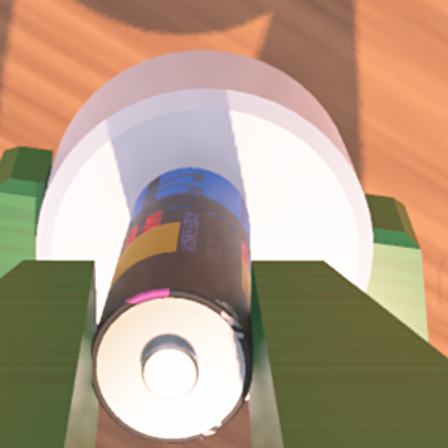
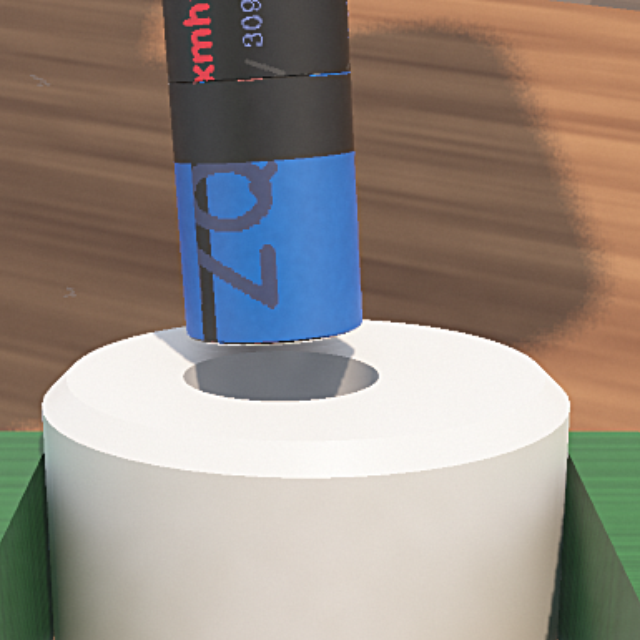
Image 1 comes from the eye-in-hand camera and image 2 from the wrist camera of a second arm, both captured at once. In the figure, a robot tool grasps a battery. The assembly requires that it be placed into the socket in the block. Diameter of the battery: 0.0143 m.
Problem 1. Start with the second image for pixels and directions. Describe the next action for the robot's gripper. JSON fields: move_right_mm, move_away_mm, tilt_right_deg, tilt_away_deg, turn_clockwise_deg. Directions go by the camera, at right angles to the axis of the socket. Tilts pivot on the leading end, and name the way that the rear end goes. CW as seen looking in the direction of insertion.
{"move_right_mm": 0.5, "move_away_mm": -5.8, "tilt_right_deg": 3, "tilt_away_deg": -4, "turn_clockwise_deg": 0}
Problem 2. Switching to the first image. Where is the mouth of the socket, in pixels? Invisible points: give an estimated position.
[188, 265]
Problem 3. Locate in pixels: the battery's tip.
[190, 225]
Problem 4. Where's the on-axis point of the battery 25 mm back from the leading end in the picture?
[182, 285]
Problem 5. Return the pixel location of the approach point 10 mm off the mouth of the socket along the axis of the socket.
[189, 295]
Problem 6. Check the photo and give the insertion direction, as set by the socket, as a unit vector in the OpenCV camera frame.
[-0.01, -0.37, 0.93]
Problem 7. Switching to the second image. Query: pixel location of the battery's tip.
[274, 331]
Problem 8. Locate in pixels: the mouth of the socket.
[281, 374]
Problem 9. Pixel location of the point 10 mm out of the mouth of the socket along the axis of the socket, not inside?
[280, 247]
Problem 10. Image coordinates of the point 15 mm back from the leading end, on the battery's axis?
[263, 143]
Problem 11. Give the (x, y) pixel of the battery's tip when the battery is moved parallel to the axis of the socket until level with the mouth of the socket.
[274, 356]
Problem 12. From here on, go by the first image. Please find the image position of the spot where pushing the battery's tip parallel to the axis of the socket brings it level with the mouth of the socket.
[190, 220]
